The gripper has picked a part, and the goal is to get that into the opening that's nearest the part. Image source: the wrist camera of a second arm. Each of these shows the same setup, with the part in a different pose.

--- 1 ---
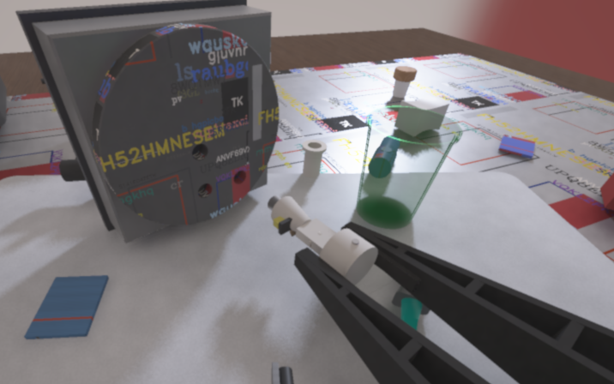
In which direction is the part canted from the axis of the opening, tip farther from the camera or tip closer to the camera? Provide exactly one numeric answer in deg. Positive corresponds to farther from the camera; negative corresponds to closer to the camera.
0
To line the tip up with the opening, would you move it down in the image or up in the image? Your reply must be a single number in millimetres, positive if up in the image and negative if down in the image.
0
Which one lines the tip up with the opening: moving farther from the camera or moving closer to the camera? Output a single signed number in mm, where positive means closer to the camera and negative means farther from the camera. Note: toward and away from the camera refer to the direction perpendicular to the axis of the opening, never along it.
0
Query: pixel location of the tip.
[273, 202]
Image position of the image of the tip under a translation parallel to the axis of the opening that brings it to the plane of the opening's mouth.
[240, 177]
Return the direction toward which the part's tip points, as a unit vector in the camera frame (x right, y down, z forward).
[-0.62, -0.54, 0.56]
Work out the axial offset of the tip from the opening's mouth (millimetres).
29 mm

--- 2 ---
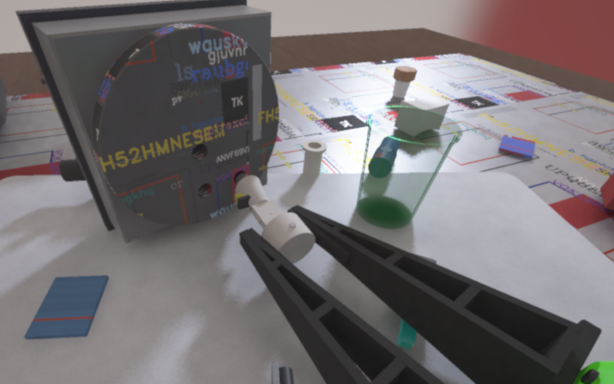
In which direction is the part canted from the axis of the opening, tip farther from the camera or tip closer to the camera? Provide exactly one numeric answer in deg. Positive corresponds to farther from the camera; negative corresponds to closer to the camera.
2
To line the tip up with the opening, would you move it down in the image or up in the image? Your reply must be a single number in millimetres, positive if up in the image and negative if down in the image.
0
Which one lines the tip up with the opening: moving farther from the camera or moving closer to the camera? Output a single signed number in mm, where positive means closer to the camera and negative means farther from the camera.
0
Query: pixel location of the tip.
[241, 179]
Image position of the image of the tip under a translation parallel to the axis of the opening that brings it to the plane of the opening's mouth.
[239, 177]
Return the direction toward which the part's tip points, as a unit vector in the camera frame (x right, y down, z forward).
[-0.48, -0.67, 0.56]
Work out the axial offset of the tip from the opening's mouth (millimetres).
2 mm

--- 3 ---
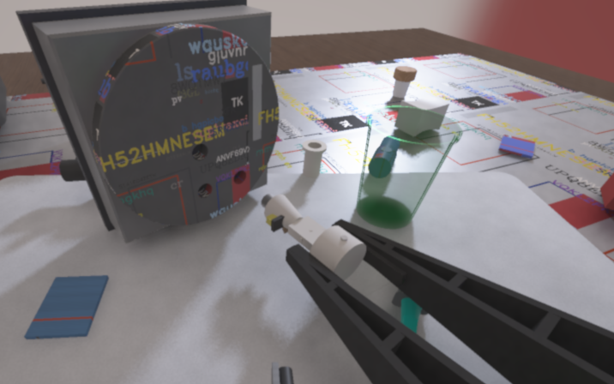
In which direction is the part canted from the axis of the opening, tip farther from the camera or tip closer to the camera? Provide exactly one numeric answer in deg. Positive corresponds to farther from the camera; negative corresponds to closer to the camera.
0
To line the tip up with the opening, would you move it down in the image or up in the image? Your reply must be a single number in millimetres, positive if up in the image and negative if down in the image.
1
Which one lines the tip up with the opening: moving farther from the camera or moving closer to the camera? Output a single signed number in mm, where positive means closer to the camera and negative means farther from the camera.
2
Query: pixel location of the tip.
[266, 200]
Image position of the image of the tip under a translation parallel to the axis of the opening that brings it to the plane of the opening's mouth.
[240, 180]
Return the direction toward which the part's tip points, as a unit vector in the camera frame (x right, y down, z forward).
[-0.62, -0.54, 0.56]
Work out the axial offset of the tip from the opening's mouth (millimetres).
23 mm
